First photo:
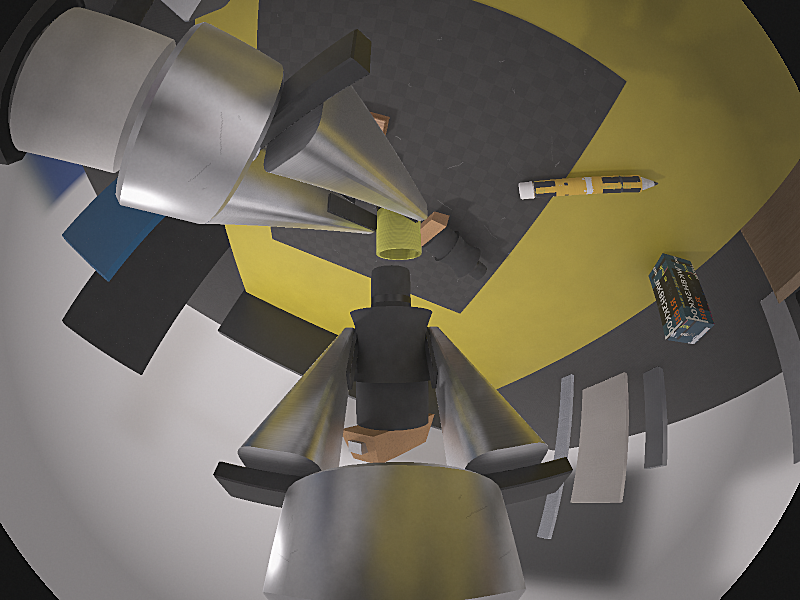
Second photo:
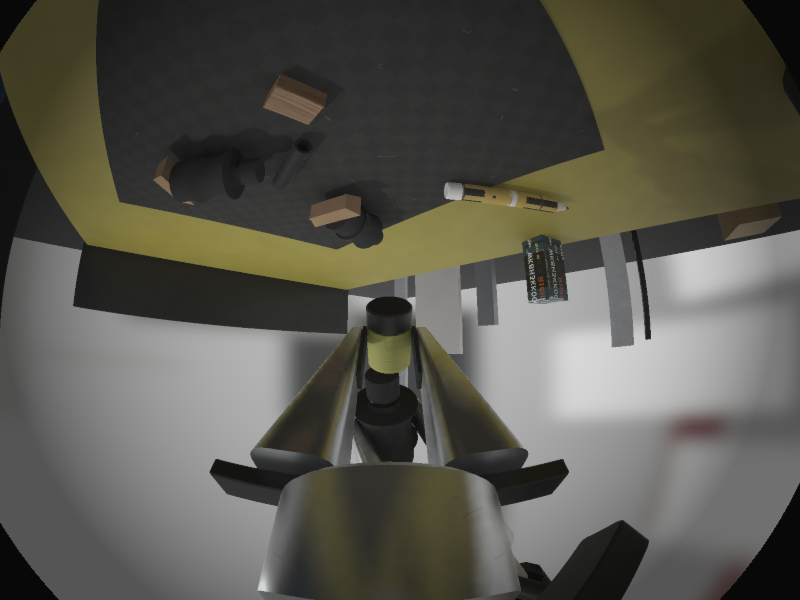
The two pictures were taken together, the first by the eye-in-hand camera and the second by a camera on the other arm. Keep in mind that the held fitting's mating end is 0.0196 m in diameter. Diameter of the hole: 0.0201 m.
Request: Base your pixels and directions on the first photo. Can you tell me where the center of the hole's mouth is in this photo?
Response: (399, 254)

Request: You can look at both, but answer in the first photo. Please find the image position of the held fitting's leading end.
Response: (390, 271)

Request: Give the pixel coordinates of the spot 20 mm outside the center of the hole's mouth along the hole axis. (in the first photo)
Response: (399, 293)

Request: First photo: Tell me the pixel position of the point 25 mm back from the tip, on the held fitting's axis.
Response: (391, 320)

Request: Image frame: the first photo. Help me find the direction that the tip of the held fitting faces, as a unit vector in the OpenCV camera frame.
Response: [-0.01, -0.97, 0.25]

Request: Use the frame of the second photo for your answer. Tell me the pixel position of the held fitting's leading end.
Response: (381, 373)

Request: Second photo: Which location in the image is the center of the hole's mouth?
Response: (389, 360)

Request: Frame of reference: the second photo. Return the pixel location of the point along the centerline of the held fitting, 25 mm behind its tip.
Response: (384, 406)

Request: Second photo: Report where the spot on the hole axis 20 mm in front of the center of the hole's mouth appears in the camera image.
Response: (389, 387)

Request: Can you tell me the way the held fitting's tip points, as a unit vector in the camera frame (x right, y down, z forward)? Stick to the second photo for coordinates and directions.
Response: [-0.06, -0.95, -0.31]

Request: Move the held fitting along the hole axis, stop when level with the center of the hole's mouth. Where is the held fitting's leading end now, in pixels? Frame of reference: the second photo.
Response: (381, 361)

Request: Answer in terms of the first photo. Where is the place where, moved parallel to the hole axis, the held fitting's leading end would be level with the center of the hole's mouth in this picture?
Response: (390, 255)

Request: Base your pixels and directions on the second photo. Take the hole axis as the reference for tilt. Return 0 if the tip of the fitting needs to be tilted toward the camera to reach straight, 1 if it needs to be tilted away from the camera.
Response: 0

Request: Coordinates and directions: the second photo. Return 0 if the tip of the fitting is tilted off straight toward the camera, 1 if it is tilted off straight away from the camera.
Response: 1

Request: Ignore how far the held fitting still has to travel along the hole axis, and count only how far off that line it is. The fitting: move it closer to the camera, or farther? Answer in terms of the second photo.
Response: Farther

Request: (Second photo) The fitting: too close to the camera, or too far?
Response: Too close

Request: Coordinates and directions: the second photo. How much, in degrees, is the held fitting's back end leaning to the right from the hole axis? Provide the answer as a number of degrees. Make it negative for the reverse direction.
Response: +3

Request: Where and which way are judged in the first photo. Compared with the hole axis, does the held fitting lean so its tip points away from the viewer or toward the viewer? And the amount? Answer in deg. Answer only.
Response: 5° away

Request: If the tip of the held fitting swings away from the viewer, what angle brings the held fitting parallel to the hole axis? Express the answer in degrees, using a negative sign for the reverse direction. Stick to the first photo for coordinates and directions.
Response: -5
